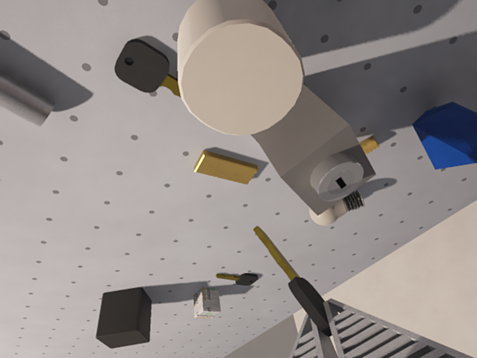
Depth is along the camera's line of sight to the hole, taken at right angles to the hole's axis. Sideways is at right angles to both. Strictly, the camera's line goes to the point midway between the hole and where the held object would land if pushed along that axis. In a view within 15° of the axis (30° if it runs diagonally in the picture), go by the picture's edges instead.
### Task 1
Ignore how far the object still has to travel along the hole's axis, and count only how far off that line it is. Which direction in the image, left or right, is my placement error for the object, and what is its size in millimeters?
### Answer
Left, 41 mm
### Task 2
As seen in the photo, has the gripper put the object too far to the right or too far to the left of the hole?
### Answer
It has put it too far to the left.
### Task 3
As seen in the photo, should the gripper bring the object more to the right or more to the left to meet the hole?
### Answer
It should bring it more to the right.
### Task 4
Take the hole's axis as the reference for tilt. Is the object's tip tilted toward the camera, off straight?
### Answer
Yes.
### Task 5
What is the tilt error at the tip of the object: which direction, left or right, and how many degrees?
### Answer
Left, 9°
